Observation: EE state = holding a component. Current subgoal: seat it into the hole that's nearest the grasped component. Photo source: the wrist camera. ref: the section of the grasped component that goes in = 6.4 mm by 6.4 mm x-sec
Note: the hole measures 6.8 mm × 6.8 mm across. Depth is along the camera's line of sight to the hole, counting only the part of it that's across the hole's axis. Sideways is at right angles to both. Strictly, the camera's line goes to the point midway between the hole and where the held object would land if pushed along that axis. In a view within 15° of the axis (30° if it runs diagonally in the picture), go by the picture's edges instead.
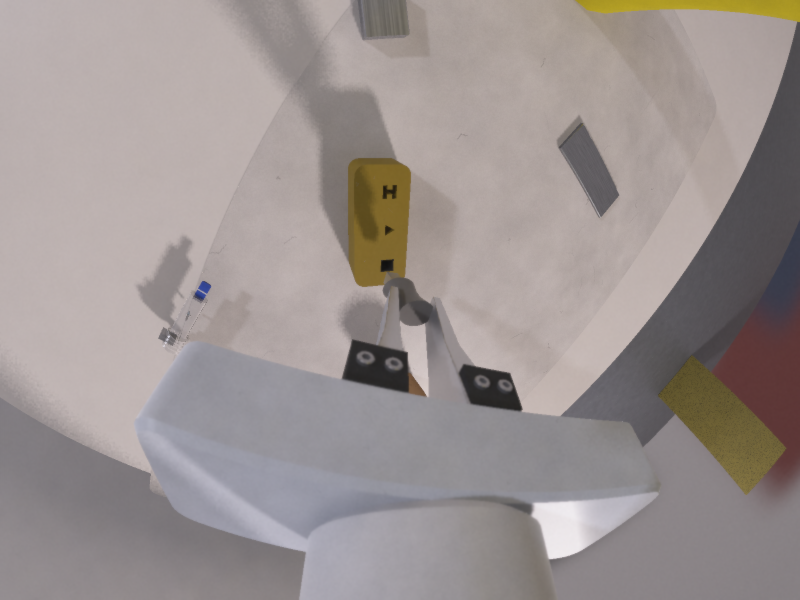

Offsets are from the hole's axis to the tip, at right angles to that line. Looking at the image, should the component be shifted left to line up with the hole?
No
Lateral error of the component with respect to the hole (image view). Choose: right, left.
Left
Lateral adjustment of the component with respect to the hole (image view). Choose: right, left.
Right
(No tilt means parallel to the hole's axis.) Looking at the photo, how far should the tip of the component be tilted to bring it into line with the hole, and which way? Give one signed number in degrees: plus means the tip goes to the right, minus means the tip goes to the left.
4°
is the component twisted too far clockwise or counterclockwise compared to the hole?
clockwise
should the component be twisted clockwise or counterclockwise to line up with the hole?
counterclockwise
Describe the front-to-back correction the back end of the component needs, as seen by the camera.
Leaning toward the camera
